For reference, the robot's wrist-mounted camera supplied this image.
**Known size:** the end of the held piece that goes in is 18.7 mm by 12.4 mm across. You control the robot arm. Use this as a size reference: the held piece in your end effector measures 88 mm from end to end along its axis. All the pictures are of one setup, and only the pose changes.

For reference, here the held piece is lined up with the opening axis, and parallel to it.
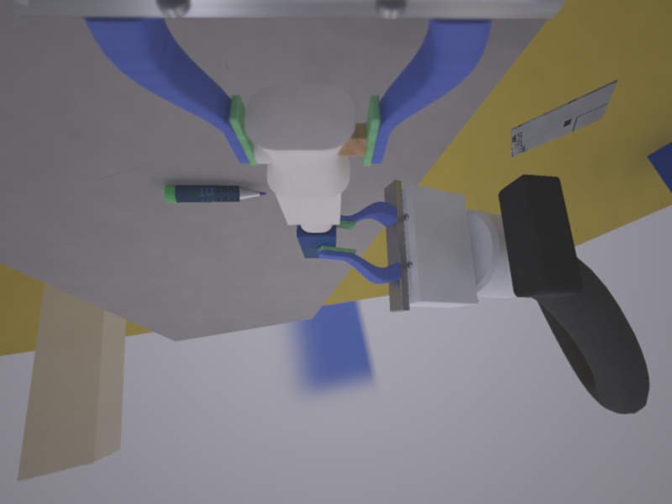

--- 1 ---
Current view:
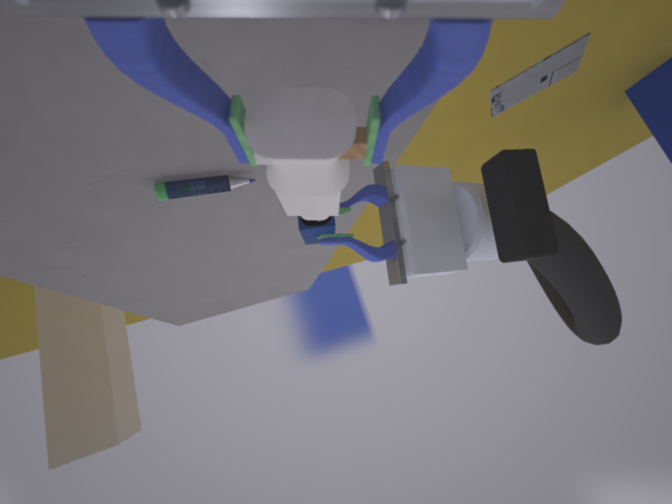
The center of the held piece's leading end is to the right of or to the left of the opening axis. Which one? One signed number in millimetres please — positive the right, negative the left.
0
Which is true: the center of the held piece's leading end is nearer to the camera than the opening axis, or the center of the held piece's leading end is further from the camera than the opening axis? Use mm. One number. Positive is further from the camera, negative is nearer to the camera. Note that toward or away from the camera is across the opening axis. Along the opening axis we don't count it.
0
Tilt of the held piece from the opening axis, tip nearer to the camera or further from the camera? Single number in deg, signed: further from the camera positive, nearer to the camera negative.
0
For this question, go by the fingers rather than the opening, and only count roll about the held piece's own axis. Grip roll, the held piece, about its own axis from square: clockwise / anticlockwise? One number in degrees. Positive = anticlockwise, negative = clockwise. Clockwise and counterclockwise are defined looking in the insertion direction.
0
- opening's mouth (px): (315, 215)
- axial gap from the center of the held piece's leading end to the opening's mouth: 11 mm
